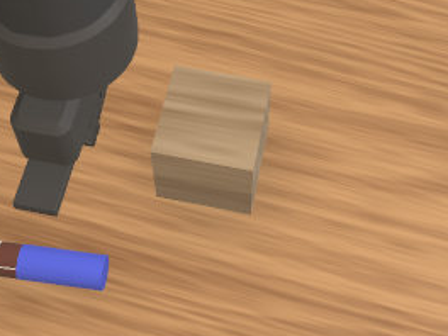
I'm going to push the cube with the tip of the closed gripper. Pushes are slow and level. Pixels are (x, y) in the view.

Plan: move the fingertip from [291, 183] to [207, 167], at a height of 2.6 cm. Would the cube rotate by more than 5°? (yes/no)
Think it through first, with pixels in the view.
In the view, it goes mostly left.
The center of mass is at [212, 140].
The push's line passes below the center of mass.
Pushing left, below the center of mass, turns it clockwise.
Answer: yes
